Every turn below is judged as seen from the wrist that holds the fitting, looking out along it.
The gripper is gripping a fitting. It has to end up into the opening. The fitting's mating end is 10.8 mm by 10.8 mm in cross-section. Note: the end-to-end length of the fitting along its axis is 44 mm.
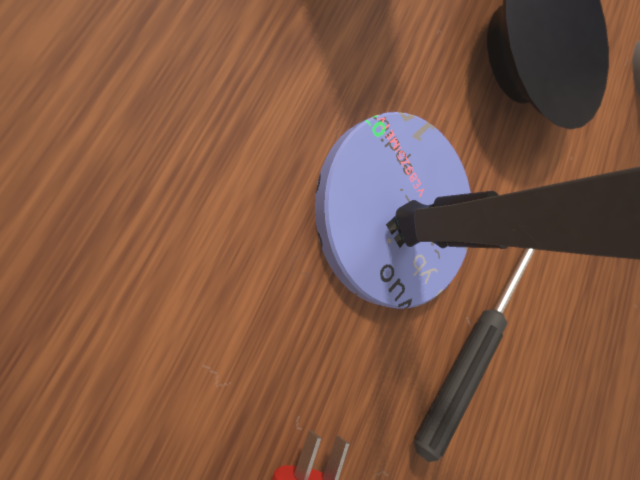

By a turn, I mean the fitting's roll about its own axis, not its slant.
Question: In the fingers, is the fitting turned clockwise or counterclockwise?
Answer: counterclockwise

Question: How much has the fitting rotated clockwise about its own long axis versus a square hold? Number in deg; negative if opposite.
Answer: -19
